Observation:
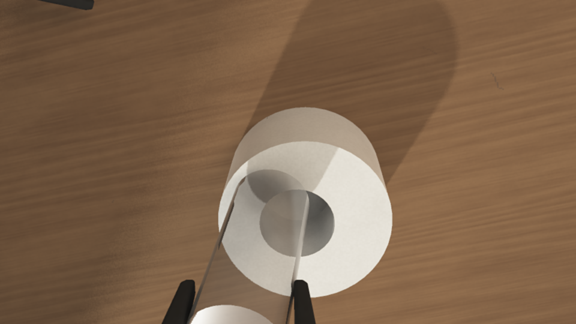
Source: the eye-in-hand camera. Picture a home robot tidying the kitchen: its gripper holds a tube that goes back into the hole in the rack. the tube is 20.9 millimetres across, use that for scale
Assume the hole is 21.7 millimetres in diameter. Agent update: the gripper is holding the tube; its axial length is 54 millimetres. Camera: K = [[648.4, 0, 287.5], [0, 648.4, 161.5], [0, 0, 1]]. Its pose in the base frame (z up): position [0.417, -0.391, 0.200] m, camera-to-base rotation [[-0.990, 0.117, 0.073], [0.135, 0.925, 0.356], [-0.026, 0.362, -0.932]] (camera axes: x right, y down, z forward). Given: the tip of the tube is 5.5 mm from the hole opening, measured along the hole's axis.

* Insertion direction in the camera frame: [0.03, -0.36, 0.93]
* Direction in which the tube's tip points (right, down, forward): [0.12, -0.49, 0.86]
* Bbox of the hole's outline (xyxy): [259, 189, 334, 257]
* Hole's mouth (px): x=297, y=223
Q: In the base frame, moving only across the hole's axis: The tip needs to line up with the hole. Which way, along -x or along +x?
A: -x
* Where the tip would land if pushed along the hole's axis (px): x=272, y=192
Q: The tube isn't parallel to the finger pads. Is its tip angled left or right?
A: Right
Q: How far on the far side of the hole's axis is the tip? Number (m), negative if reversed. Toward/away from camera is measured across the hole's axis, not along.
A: -0.0094
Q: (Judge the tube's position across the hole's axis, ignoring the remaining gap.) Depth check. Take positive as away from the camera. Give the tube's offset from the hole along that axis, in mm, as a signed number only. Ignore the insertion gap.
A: -9.4
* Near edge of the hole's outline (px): x=299, y=189
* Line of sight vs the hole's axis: 27°
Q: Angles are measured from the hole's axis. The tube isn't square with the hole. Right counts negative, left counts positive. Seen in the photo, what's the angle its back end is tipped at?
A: 5°
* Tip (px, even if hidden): x=271, y=200
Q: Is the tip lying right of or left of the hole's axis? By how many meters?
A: Left, 0.0076 m
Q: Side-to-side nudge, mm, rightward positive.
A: 7.6 mm
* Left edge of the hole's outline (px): x=259, y=221
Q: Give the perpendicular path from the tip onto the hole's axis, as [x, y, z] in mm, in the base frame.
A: [-5.5, 10.7, 0.0]
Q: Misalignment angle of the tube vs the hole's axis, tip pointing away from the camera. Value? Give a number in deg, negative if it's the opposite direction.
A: -9
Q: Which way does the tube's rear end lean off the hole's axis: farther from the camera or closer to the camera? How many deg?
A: Farther, 9°
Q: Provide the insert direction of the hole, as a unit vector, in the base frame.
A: [0.00, 0.00, -1.00]
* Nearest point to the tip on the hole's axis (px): x=296, y=232
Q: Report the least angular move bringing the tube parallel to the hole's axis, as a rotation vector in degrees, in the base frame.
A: [8, -7, 0]
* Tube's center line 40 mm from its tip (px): x=245, y=298
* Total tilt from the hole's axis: 10°
